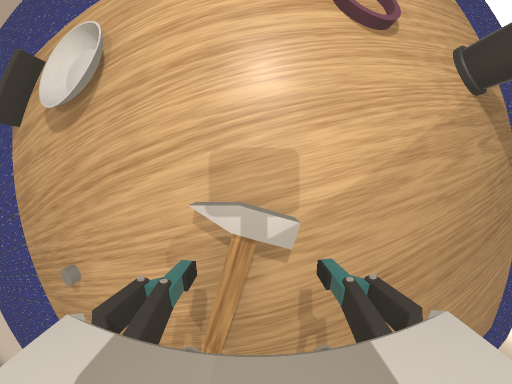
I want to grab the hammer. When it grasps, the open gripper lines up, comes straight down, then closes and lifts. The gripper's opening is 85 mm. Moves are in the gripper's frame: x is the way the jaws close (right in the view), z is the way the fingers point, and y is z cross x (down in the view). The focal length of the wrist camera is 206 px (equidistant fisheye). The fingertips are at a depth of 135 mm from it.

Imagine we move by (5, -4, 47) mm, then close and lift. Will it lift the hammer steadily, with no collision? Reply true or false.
true

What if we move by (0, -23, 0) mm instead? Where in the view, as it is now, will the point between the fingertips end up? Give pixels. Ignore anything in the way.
(256, 237)

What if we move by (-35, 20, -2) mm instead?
(208, 293)
